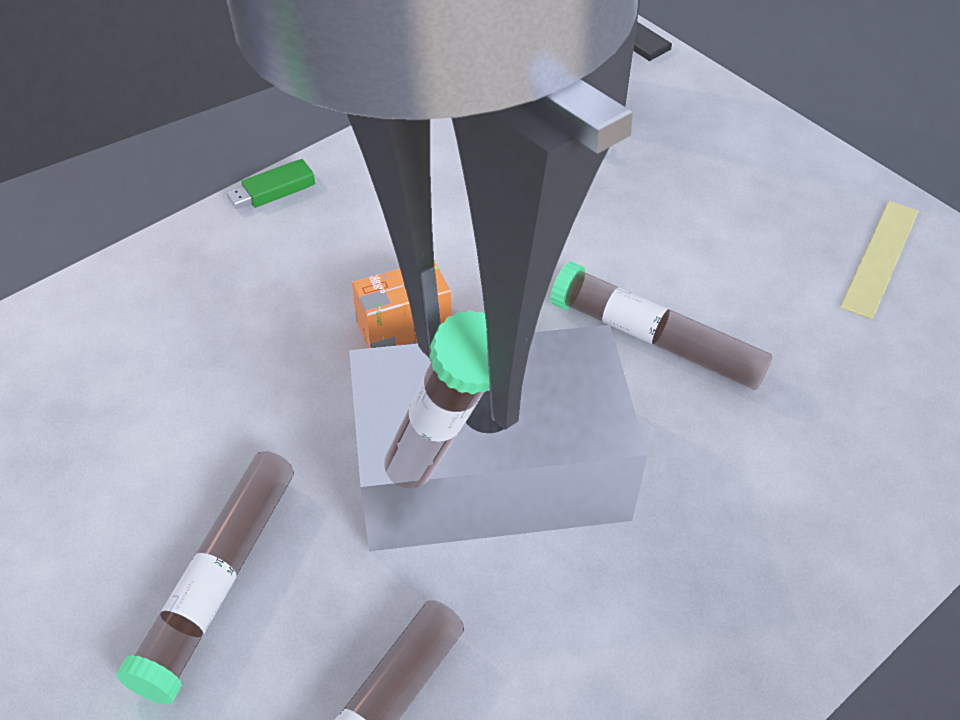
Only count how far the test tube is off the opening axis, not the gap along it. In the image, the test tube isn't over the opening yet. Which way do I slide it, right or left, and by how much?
Right, 29 mm

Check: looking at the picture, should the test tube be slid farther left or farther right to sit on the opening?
Farther right

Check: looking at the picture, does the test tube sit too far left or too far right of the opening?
Too far left

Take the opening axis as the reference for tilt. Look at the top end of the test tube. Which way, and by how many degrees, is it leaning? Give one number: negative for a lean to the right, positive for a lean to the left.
-12°

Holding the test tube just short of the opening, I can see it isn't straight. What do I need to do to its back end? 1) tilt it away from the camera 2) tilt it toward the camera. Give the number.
1

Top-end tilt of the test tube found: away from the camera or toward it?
The top end is tilted 15° toward the camera.

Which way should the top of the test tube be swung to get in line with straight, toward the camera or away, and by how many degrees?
Away from the camera, 15°

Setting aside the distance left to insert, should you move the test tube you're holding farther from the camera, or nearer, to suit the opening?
Farther

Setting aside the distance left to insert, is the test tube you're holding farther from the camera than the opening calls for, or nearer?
Nearer
